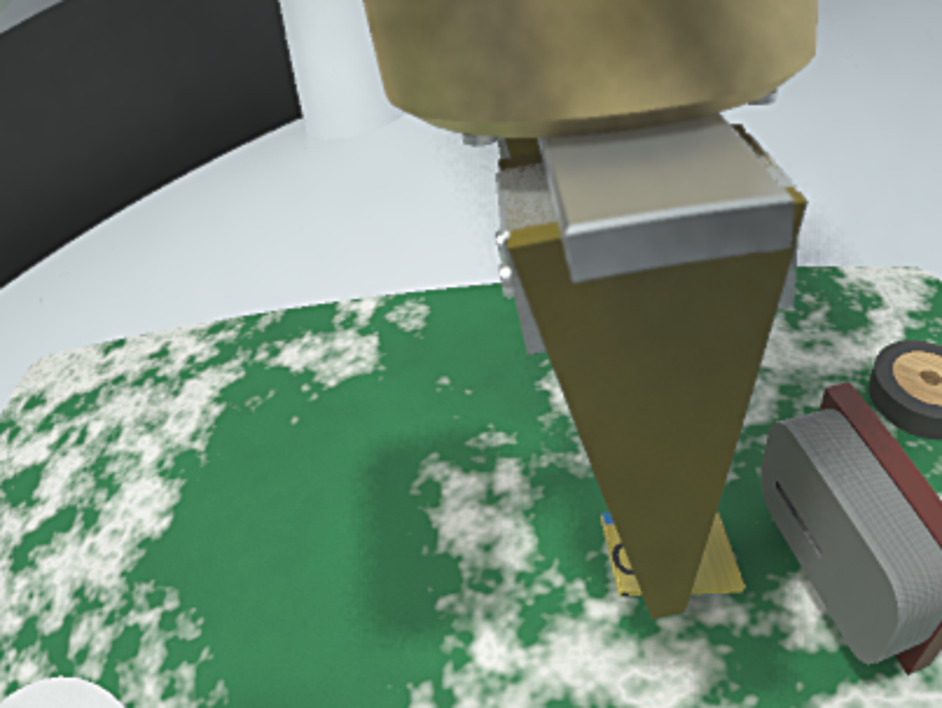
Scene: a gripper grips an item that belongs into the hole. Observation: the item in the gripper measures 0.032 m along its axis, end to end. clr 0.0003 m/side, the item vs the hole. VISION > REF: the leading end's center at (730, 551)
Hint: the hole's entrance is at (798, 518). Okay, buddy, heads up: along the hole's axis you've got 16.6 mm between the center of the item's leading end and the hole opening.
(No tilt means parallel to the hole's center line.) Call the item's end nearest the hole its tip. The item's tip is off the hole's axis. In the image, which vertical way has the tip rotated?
Down
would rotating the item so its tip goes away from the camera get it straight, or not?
no
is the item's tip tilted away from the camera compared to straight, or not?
yes
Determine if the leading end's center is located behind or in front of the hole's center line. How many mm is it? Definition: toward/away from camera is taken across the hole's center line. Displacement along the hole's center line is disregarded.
Behind, 9.3 mm
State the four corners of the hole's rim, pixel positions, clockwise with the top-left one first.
(777, 480), (822, 552), (820, 559), (775, 486)
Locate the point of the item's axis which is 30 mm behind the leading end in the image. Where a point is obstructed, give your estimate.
(617, 553)
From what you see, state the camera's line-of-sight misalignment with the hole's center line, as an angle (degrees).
66°
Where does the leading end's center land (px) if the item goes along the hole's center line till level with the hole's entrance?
(787, 533)
